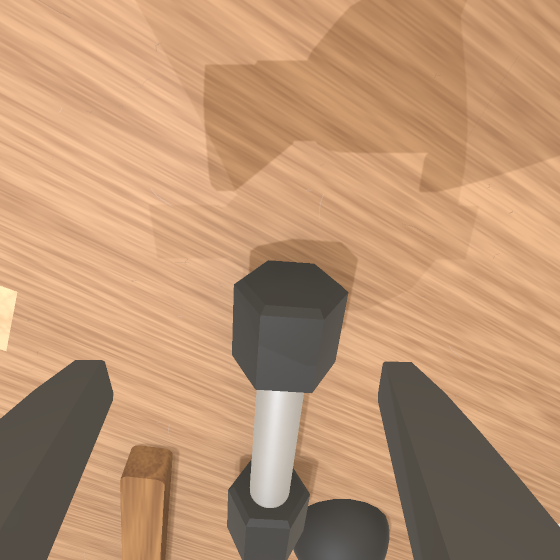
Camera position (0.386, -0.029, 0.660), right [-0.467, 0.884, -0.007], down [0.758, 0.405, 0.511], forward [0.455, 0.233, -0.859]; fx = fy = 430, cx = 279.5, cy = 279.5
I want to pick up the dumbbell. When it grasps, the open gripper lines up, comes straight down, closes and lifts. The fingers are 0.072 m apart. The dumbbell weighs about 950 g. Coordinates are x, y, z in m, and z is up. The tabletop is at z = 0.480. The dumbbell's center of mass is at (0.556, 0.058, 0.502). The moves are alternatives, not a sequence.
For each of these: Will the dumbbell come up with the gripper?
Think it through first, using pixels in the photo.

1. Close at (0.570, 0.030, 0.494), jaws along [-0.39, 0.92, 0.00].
Open fingertips: (156, 417) and (285, 425)
Their height above the table: 0.014 m
Way in: a finger hits the dumbbell at (284, 459).
Answer: No

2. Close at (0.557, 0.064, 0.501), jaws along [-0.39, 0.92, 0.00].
Open fingertips: (219, 432) and (349, 441)
Their height above the table: 0.021 m
Way in: clear.
The fingers overlap it by 0.012 m from their tips.
Width at the pads: 0.023 m
Once gripped, the pads press on it head-on.
Weight: about 950 g
Center of mass: (275, 432), 0.003 m horizontally from the middle of where it's gripped
The pads can hold that.
Answer: Yes

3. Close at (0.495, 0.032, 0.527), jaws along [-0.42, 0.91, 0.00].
Open fingertips: (201, 371) and (375, 379)
Their height above the table: 0.047 m
Way in: clear.
Between the pads: nothing. They close 0.004 m short of it.
Answer: No

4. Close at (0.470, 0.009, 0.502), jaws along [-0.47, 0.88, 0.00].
Open fingertips: (184, 276) and (353, 277)
Their height above the table: 0.022 m
Way in: clear.
The fingers overlap it by 0.021 m from their tips.
They meet a corner or a slope.
That's too steep for friction to hold.
Answer: No

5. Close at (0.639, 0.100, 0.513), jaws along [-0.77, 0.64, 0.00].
Open fingertips: (222, 559) and (327, 536)
Their height above the table: 0.033 m
Way in: clear.
The fingers overlap it by 0.010 m from their tips.
They meet a corner or a slope.
That's too steep for friction to hold.
Answer: No

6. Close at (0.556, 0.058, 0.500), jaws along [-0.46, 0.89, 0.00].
Open fingertips: (210, 429) and (342, 431)
Their height above the table: 0.020 m
Way in: clear.
The fingers overlap it by 0.013 m from their tips.
Width at the pads: 0.024 m
Once gripped, the pads press on it head-on.
Weight: about 950 g
Center of mass: (275, 432), 0.000 m horizontally from the middle of where it's gripped
The pads can hold that.
Answer: Yes
